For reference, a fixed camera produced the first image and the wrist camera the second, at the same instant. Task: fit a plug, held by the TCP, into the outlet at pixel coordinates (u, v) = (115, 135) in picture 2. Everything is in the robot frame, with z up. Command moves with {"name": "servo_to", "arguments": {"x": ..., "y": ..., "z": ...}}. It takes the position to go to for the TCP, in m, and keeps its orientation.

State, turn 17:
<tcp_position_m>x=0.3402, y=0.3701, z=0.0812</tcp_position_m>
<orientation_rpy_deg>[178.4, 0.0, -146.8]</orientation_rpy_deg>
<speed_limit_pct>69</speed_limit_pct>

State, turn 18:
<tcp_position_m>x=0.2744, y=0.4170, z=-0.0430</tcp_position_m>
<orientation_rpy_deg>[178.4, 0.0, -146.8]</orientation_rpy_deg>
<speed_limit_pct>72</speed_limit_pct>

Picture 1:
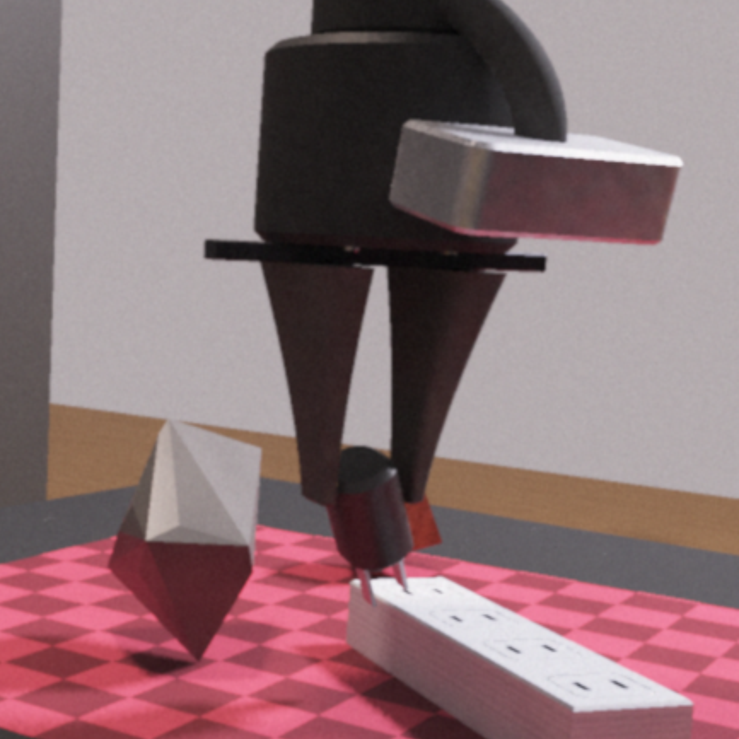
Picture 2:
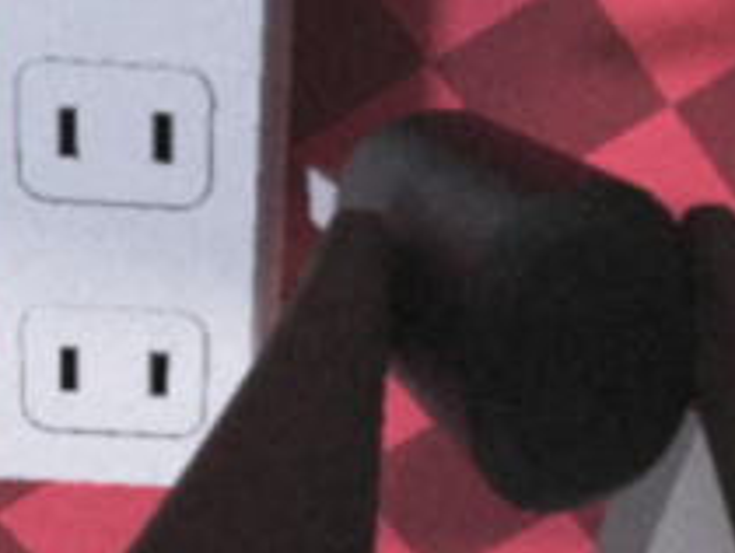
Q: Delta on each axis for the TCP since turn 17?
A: x=-0.0658, y=0.0469, z=-0.1242
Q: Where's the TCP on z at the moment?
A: -0.0430
